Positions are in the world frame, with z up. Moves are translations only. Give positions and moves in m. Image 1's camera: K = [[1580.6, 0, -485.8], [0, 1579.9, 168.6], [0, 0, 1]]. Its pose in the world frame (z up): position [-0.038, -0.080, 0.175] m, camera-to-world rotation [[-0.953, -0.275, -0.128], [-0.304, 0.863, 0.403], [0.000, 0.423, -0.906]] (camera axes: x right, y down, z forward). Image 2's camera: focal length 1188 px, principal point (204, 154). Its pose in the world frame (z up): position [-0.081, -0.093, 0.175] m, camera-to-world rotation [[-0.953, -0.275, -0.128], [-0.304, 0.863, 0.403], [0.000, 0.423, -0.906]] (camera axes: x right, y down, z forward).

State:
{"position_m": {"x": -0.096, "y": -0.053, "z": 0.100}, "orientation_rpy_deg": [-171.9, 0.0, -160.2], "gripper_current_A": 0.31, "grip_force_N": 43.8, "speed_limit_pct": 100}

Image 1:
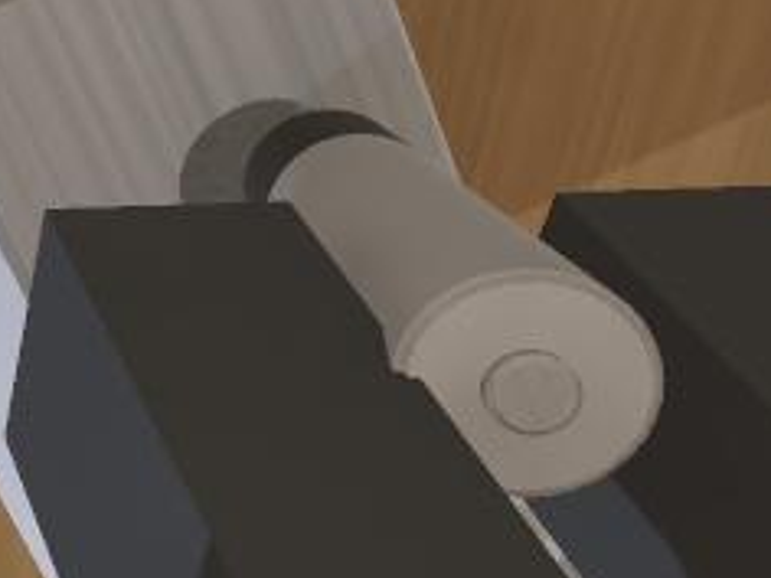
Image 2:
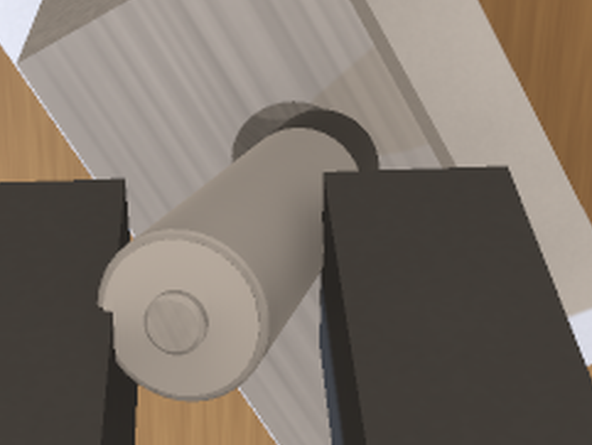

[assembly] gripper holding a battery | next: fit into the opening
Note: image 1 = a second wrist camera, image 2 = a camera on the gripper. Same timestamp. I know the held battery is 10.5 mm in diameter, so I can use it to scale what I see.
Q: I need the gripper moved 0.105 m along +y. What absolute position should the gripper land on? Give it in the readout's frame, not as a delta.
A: {"x": -0.096, "y": 0.052, "z": 0.100}
